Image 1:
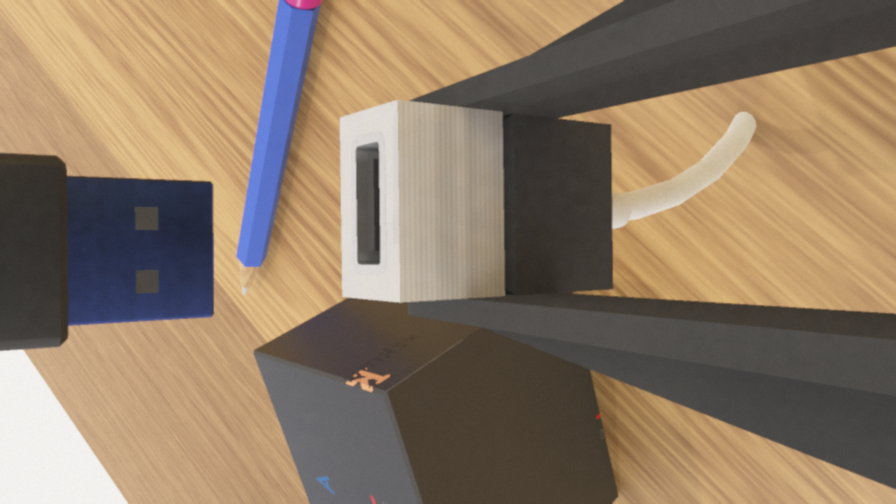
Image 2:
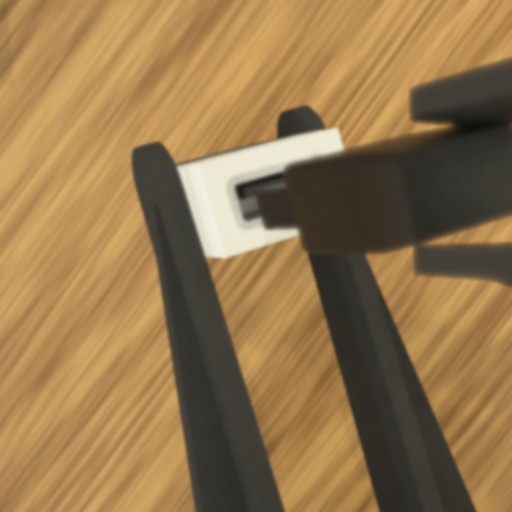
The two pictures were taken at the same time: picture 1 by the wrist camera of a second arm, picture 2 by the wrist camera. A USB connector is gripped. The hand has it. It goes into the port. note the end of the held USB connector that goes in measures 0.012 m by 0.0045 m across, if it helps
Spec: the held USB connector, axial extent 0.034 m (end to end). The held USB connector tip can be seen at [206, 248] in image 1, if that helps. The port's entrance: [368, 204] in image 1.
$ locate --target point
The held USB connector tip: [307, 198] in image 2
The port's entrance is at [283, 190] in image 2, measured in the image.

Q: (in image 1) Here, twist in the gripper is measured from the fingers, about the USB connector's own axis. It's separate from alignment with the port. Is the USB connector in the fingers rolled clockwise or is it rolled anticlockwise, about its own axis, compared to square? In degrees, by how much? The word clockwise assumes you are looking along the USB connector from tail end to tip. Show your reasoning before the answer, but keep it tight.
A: Across its tip, its midline runs from [206, 182] to [207, 315]
Square in the fingers, that would run from [211, 183] to [202, 312]
So it's rolled about 14° anticlockwise
=> 14° anticlockwise
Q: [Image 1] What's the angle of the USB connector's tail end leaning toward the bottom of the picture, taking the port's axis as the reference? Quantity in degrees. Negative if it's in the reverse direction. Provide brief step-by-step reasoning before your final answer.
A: Tip at [206, 248]
10 mm back along its center line: [86, 250]
If it were straight, that would be at [86, 250]
The difference has a component of 0.1 px toward the top of the picture
At about 12.06 px/mm, that's 0.1 / 12.06 = 0.0 mm
Its tail end leans asin(0.0 / 10) = 0° that way
=> 0
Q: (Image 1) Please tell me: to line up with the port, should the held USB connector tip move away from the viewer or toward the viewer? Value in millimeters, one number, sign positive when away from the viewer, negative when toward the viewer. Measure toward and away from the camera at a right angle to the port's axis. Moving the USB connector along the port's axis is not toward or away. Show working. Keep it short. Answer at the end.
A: Image 1: tip at [206, 248], port at [368, 204]
Image 2: tip at [307, 198], port at [283, 190]
Let g be the gap along the axis, d the offset away from image 1's camera, and s the offset downward in image 1
s ≈ 4.4 mm
In image 1 it looks 14.4 mm out along the axis: 0.87 g + 0.49 d - 0.02 s = 14.4
In image 2 it looks 1.0 mm across the axis (down is positive): -0.99 d + 0.16 s = 1.0
Solving: g = 16.8 mm, d = -0.3 mm
=> 0.3
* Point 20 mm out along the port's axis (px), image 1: [168, 199]
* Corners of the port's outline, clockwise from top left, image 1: [355, 146], [379, 141], [381, 265], [357, 264]
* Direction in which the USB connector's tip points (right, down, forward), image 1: [0.83, -0.01, 0.56]
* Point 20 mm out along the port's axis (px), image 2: [353, 185]
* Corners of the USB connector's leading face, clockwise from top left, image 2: [253, 191], [349, 166], [358, 204], [263, 231]
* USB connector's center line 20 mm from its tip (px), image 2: [392, 189]
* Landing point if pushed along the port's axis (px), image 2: [252, 201]
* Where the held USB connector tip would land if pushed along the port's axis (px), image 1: [369, 246]
